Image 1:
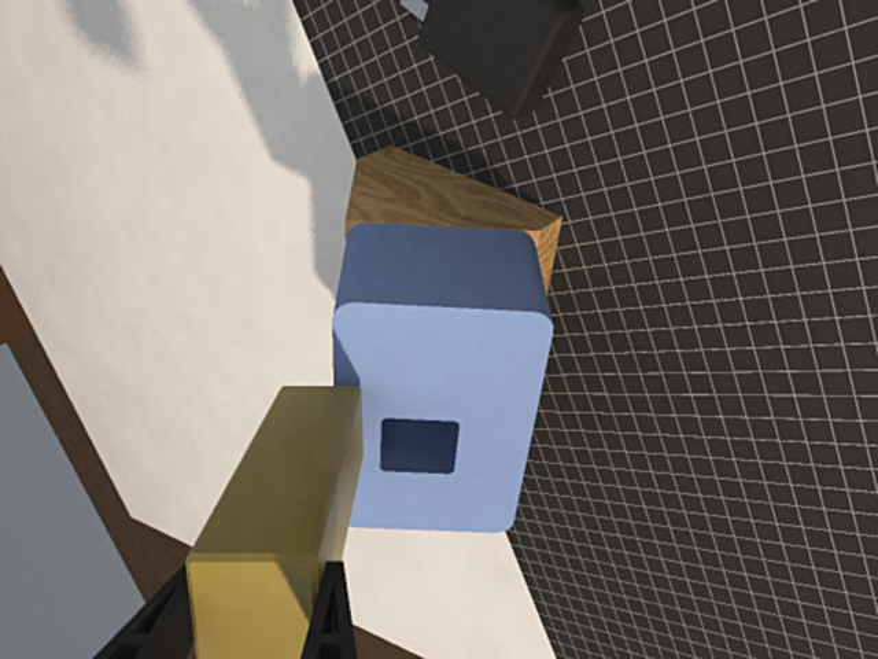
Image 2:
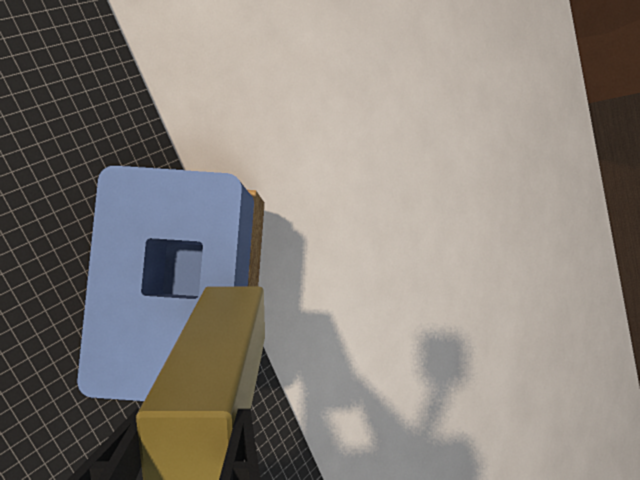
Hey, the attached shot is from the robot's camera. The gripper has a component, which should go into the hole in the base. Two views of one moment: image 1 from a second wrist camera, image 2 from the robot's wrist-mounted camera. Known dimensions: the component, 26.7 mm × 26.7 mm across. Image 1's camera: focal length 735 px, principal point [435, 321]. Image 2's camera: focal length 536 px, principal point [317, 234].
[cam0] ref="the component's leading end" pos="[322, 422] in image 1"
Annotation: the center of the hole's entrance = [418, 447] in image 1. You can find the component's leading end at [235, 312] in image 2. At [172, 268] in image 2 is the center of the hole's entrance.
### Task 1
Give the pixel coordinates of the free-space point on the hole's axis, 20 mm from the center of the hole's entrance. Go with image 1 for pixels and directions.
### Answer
[417, 491]
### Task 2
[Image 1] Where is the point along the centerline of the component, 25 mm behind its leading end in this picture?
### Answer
[310, 456]
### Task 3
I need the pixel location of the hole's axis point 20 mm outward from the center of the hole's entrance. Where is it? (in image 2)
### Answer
[159, 267]
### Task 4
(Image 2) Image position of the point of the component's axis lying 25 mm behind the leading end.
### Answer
[226, 338]
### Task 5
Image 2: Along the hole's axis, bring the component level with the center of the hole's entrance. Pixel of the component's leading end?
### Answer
[237, 311]
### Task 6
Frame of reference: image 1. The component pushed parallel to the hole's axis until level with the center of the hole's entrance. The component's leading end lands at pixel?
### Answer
[325, 405]
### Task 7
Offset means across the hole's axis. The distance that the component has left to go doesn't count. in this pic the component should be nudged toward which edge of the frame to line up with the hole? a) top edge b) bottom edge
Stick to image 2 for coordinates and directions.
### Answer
a
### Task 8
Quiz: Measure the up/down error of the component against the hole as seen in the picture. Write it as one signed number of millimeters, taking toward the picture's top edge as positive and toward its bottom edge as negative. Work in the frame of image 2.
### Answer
-20.3 mm
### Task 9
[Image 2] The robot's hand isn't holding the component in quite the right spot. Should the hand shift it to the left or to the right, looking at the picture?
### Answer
It should shift it to the left.
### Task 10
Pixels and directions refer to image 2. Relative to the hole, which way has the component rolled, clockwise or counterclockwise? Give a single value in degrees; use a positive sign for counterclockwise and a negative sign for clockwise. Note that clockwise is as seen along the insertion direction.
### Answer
4
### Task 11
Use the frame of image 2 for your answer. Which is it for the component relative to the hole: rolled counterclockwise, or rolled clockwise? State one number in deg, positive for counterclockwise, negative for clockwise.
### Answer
4
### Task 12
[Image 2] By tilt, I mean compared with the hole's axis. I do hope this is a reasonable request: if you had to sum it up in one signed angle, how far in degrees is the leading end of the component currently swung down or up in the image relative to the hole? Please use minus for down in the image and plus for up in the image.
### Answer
+21°
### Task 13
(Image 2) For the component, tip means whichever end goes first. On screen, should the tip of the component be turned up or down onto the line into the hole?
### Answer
down
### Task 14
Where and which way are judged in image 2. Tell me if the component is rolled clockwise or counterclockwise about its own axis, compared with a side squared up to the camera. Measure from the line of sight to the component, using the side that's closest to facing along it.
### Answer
counterclockwise
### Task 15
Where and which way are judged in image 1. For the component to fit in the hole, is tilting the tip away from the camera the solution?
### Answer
No
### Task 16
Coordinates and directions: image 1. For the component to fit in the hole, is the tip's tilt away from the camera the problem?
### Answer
Yes
